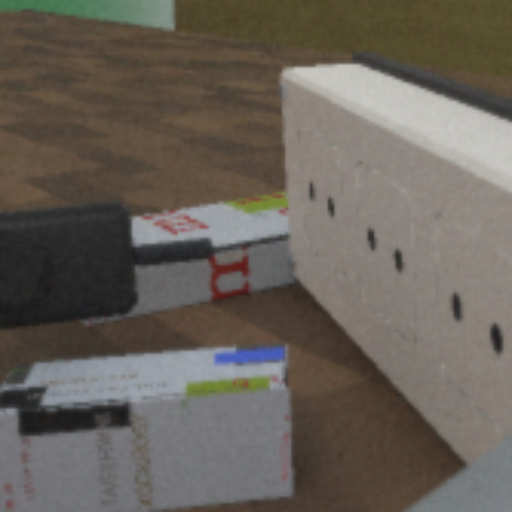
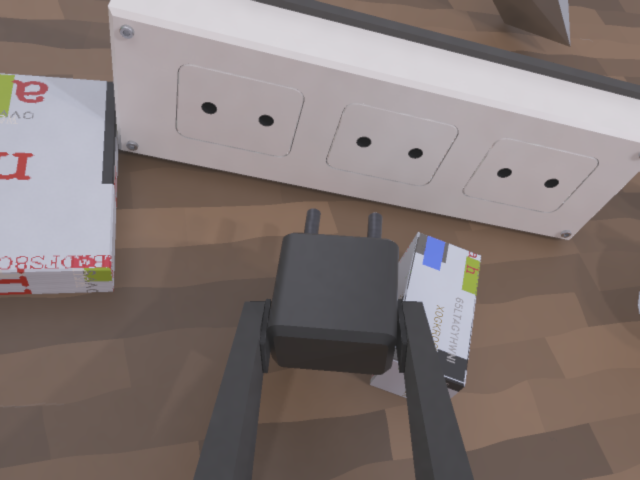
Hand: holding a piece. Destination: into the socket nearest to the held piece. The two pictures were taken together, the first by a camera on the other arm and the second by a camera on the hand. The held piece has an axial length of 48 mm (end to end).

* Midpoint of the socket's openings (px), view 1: (384, 249)
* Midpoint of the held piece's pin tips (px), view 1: (207, 248)
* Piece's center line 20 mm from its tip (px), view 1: (107, 259)
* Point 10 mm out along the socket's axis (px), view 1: (338, 255)
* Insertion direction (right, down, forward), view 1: [0.92, -0.08, 0.38]
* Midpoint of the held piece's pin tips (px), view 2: (344, 213)
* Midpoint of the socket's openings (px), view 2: (389, 147)
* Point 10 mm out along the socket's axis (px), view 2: (390, 168)
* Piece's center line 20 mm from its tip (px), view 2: (339, 267)
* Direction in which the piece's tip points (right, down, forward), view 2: [0.09, -0.80, 0.59]
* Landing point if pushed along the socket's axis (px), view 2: (347, 136)
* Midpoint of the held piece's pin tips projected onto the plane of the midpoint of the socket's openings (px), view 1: (363, 228)
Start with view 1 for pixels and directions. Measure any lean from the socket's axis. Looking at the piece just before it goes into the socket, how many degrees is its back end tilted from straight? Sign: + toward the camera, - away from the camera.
-2.5°
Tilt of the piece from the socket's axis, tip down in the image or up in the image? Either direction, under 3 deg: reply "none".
none
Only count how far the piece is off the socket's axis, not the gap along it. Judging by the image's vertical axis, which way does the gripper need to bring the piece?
Down
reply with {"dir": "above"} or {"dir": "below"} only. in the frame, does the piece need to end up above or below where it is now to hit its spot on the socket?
{"dir": "below"}
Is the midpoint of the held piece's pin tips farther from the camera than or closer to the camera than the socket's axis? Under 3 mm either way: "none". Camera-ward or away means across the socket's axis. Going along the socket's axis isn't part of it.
Farther
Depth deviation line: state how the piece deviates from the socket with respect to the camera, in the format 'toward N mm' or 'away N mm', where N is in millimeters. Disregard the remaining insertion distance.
away 15 mm
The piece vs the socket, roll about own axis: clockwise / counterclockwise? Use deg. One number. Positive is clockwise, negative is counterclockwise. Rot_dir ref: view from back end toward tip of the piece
-14.3
